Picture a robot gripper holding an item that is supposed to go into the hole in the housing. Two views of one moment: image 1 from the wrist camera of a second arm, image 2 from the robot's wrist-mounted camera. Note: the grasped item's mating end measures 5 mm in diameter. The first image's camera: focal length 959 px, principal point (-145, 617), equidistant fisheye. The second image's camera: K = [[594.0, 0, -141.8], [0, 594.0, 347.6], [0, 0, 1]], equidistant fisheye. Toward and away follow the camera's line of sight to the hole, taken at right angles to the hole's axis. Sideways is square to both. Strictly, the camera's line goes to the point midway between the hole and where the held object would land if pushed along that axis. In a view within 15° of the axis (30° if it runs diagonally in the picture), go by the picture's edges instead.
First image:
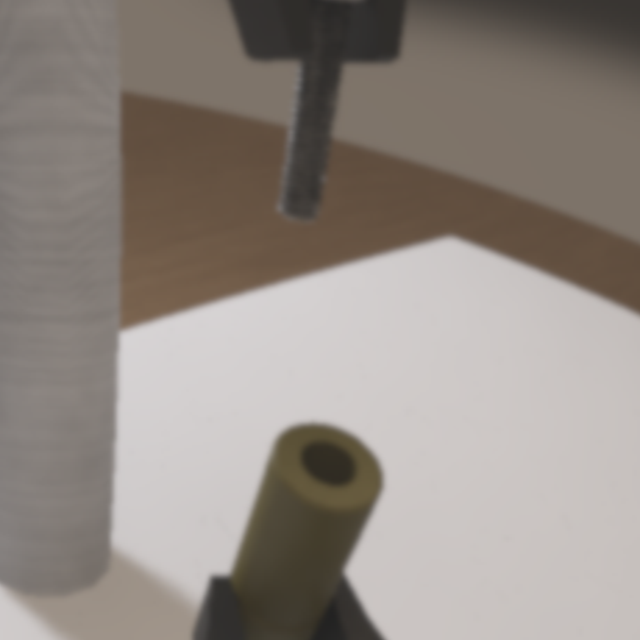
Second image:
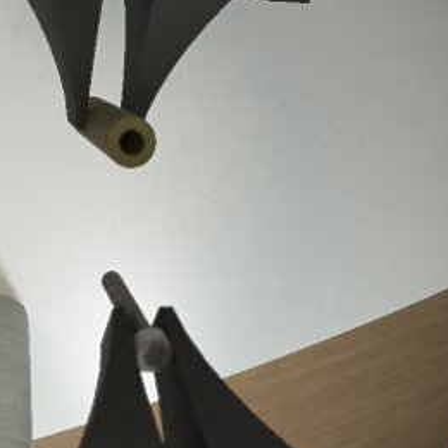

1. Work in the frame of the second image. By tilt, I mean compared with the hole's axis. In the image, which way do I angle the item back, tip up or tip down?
Tip down
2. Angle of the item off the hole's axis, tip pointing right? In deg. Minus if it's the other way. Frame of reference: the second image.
-1
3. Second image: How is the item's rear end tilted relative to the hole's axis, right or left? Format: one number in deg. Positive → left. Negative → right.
-1
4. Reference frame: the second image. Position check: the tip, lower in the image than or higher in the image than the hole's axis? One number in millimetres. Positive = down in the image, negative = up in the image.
30
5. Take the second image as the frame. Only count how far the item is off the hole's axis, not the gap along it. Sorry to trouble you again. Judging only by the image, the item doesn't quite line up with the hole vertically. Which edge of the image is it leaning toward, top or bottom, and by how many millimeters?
Bottom, 30 mm
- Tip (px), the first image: (298, 211)
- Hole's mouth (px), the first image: (329, 463)
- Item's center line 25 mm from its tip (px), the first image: (327, 10)
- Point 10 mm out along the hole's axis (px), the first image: (355, 391)
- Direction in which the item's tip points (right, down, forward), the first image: [0.13, 0.58, 0.81]
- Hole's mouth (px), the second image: (131, 142)
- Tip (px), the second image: (110, 279)
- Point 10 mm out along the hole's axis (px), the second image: (145, 151)
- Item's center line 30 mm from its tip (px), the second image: (151, 352)
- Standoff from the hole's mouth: 11 mm
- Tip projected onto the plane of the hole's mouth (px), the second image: (100, 262)
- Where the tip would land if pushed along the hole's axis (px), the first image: (282, 283)
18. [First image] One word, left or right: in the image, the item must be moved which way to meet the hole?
right
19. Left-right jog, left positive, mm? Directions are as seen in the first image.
-11 mm
